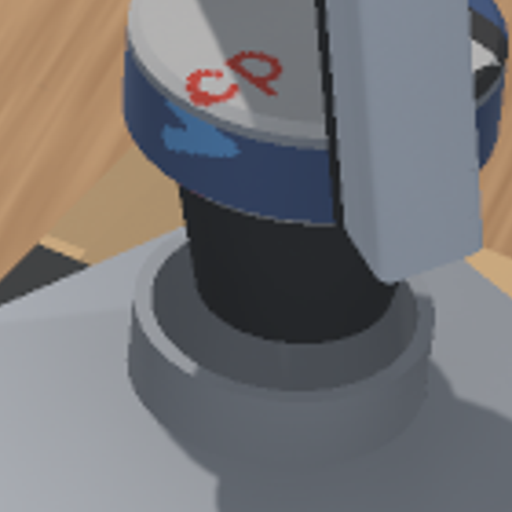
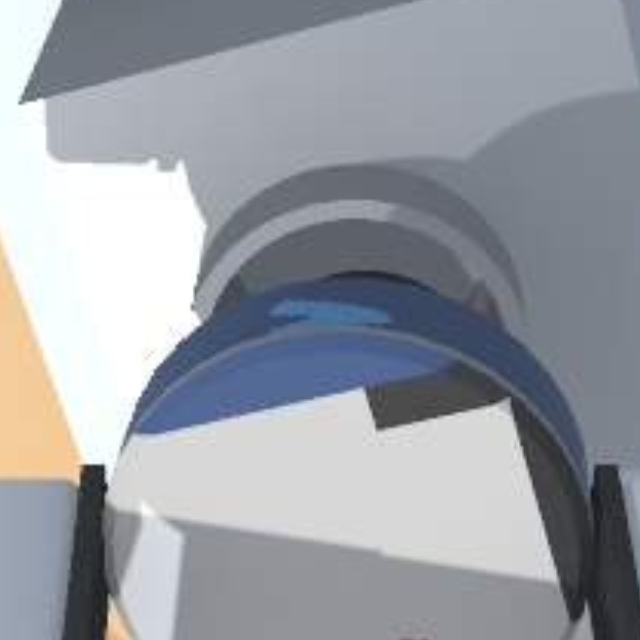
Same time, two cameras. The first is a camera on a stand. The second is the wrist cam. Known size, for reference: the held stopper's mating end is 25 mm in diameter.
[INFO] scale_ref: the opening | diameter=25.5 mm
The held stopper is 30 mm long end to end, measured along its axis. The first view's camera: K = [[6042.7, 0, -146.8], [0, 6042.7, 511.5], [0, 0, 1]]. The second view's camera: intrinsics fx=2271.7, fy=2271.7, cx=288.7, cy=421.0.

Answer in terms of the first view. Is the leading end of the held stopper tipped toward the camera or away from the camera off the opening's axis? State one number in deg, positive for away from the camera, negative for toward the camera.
-2
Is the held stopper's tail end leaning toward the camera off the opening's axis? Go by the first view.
no
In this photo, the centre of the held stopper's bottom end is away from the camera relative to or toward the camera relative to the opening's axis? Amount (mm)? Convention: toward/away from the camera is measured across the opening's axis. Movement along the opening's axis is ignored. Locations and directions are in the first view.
toward, 0.7 mm
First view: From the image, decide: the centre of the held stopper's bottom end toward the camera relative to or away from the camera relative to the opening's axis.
toward
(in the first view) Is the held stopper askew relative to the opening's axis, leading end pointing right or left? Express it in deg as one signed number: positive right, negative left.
1
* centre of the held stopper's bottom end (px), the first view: (294, 284)
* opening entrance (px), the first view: (284, 304)
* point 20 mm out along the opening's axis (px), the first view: (304, 138)
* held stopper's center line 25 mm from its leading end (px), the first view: (314, 66)
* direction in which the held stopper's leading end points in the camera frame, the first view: [-0.03, 0.78, 0.63]
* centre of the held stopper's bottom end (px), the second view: (367, 374)
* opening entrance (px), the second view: (355, 360)
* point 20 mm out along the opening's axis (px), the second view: (352, 475)
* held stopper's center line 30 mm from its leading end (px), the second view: (344, 561)
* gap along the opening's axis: 3.2 mm
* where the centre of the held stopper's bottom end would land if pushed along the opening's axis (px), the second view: (367, 357)
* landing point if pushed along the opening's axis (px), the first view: (291, 310)
